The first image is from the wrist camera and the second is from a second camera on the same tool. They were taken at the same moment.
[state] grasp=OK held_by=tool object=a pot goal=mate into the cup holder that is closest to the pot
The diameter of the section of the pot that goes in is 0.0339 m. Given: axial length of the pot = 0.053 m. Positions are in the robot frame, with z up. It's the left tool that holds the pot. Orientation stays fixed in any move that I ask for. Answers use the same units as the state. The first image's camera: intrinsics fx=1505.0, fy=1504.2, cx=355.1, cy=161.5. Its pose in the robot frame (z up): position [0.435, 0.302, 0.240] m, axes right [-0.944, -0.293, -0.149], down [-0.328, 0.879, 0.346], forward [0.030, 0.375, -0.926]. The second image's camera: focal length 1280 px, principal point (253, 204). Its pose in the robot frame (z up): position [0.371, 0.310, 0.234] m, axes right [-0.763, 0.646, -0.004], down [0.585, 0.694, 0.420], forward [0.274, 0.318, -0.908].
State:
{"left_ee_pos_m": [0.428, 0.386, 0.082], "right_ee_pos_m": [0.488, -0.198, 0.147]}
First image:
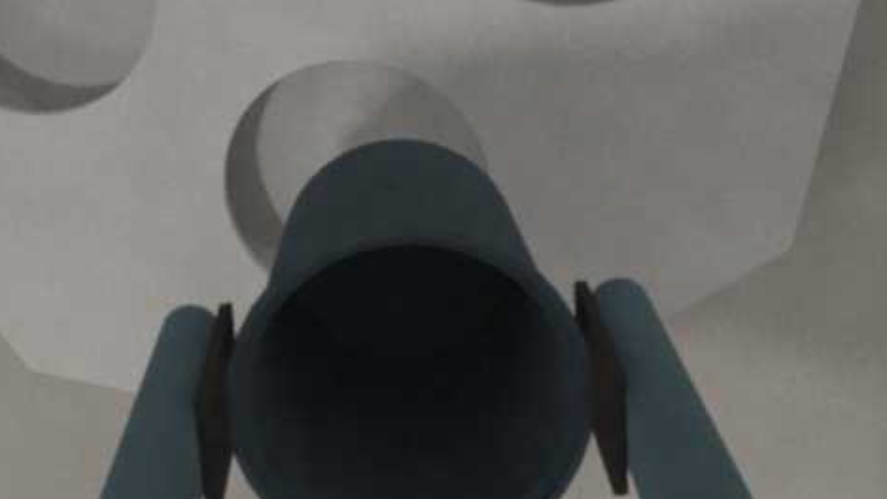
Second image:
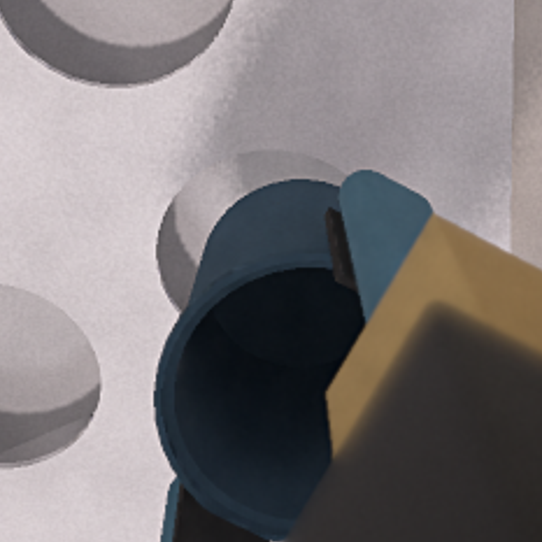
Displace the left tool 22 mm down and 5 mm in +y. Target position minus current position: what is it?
[0.000, 0.005, -0.022]
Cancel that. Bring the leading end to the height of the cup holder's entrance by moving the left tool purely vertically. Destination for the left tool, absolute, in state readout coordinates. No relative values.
[0.428, 0.386, 0.056]
